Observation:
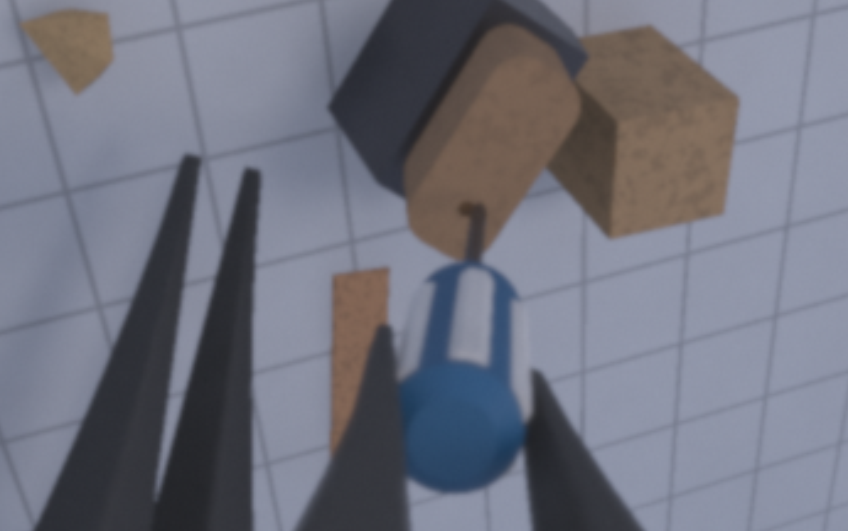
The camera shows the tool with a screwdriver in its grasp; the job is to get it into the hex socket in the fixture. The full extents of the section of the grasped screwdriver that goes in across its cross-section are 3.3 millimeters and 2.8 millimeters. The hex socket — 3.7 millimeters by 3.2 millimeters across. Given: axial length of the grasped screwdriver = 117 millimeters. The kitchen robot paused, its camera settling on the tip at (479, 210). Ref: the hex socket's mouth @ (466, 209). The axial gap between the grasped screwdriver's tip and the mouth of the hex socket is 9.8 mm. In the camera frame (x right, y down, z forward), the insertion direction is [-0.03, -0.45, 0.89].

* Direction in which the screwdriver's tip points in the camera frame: [0.07, -0.36, 0.93]
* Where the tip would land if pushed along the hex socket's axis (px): (475, 194)
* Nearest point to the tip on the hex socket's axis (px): (469, 225)
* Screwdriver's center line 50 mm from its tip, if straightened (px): (499, 309)

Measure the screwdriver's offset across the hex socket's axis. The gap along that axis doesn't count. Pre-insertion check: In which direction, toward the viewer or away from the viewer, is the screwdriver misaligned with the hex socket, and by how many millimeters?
Toward the viewer, 3 mm

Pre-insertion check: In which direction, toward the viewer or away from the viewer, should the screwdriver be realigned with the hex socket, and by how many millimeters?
Away from the viewer, 3 mm

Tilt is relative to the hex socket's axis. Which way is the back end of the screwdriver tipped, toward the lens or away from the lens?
Toward the lens

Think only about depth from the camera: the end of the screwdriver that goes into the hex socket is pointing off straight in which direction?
Away from the camera

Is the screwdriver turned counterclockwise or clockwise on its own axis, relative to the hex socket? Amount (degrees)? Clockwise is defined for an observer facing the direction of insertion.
Unclear from this view: probably between 4° counterclockwise and 42° counterclockwise. A closer look or another angle would help.

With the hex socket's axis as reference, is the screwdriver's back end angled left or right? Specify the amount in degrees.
Left, 4°

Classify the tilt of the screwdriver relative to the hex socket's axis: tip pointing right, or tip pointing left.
Right
